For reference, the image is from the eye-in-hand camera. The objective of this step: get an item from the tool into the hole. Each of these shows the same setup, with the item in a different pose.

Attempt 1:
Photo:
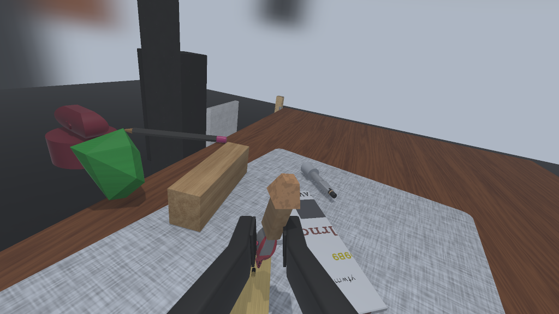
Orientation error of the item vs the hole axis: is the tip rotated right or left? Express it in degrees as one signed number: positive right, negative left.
-9

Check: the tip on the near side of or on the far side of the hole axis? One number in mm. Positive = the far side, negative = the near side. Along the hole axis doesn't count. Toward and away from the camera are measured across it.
-2.5

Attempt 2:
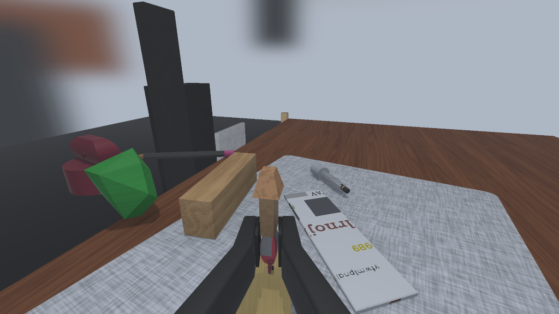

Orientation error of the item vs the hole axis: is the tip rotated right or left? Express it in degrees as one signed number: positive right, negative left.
0

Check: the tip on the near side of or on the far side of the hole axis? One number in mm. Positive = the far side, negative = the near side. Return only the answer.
-4.1

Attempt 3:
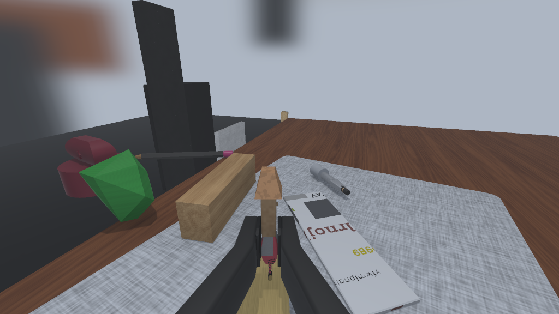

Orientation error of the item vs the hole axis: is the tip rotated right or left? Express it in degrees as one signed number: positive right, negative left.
0

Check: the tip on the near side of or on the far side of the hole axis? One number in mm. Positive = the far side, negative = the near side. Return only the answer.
0.0

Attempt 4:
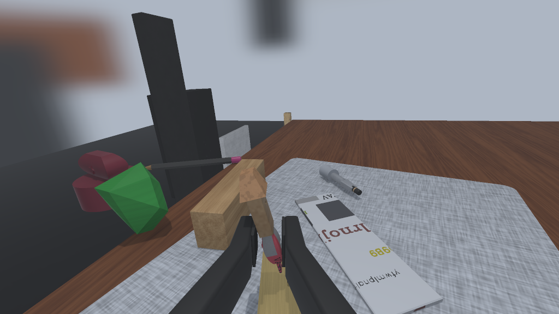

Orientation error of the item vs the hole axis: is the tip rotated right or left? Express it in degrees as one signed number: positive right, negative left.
+12

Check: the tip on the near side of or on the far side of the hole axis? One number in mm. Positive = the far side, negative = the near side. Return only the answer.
+0.6

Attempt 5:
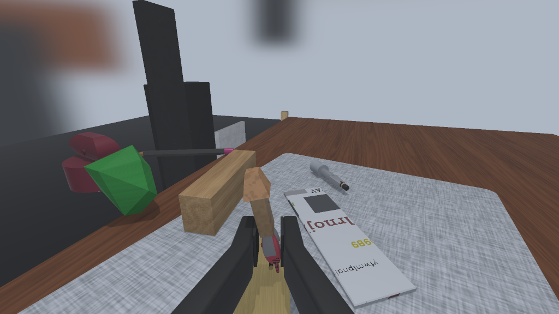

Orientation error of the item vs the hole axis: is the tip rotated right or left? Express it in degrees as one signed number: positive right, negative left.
+12

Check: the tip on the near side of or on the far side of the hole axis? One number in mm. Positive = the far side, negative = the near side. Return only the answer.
-5.8

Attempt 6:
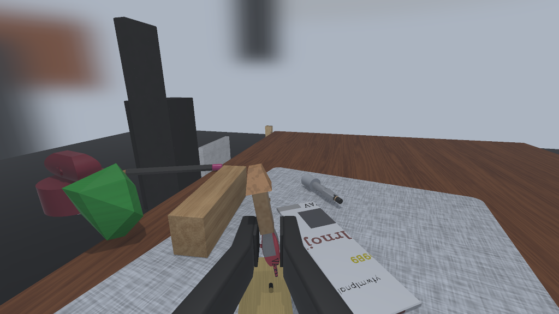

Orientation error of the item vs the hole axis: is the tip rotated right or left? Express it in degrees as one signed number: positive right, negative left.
+10

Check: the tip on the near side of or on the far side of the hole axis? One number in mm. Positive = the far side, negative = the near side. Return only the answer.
+1.2

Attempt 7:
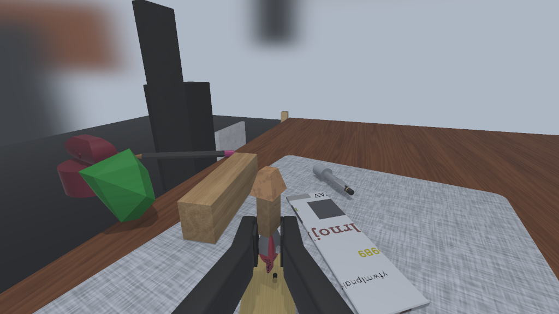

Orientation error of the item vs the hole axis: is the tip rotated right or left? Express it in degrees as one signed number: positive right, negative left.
0

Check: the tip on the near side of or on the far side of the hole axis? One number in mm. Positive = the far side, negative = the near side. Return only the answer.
+3.4

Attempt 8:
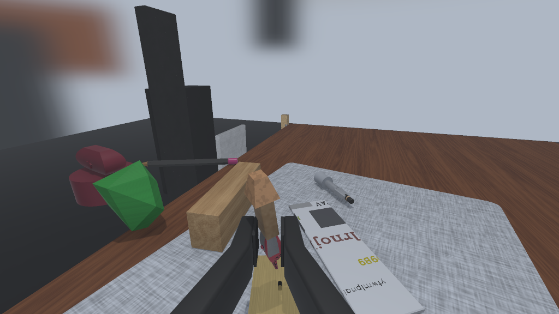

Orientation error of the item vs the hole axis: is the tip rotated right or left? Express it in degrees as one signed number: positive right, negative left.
+7

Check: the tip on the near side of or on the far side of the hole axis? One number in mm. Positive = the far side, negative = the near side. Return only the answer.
+0.7
